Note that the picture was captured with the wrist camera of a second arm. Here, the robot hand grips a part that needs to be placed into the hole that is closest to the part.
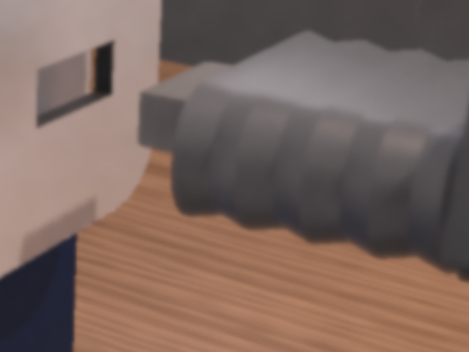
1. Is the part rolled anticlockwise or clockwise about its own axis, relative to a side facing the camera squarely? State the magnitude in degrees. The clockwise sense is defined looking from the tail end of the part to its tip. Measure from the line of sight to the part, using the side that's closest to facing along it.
anticlockwise, 19°

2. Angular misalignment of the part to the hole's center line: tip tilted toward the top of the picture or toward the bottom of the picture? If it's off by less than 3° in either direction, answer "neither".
neither

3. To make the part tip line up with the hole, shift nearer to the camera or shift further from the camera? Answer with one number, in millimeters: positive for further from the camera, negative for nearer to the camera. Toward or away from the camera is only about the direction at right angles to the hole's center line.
0.2
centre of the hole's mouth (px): (76, 82)
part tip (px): (171, 101)
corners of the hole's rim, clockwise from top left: (37, 69), (114, 39), (112, 94), (35, 129)
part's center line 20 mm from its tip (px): (344, 134)
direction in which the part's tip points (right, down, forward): [-0.93, -0.16, 0.33]
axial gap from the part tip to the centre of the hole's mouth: 11.9 mm
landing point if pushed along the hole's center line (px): (75, 83)
